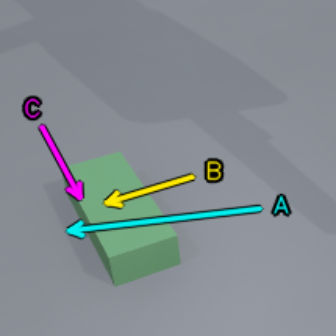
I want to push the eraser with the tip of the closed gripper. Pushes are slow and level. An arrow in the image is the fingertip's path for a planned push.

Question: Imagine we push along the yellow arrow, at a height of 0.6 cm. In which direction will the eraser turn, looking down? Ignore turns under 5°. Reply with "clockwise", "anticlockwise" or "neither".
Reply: anticlockwise
